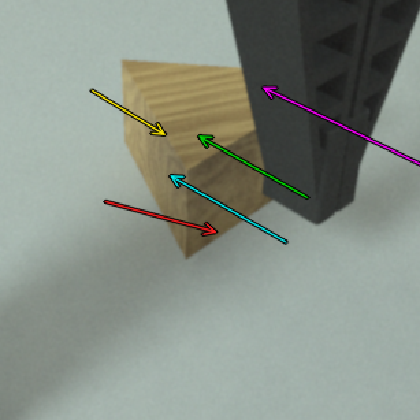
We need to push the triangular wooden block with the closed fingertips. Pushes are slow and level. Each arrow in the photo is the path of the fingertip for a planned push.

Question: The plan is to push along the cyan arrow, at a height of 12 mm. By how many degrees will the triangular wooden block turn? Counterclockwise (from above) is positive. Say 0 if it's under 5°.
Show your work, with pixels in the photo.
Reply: The push goes from [285, 241] to [171, 176].
In the photo, it goes mostly left.
The center of mass is at [216, 142]. Projected to the push's height, it's at [215, 154].
The push's line passes below the center of mass.
Pushing left, below the center of mass, turns it clockwise.
Answer: -34
